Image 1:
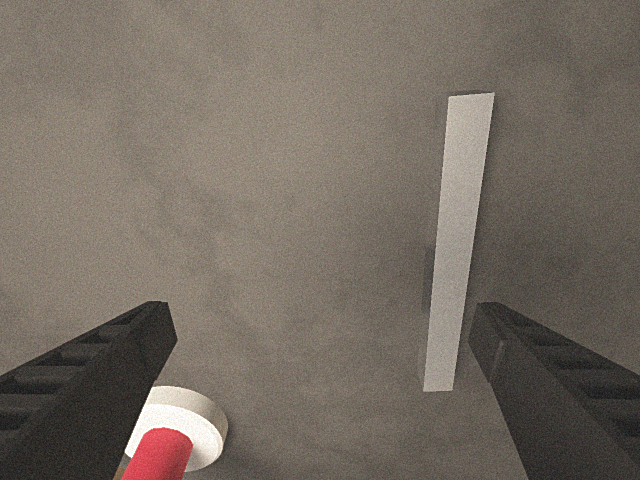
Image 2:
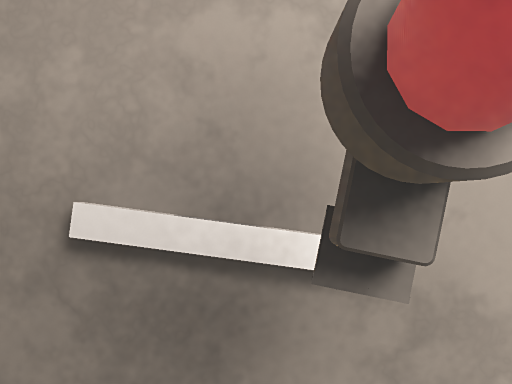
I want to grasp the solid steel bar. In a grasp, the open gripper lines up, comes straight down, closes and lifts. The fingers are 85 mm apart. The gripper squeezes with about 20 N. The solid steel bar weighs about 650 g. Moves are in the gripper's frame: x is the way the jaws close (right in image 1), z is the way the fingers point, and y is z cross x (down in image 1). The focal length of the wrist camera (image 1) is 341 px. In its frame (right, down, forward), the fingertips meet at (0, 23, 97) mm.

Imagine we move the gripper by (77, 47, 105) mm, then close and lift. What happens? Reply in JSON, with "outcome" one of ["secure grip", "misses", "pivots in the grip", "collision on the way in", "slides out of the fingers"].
{"outcome": "secure grip"}

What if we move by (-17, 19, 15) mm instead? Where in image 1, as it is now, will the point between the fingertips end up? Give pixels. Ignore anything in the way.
(275, 334)

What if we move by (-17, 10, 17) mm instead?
(273, 312)
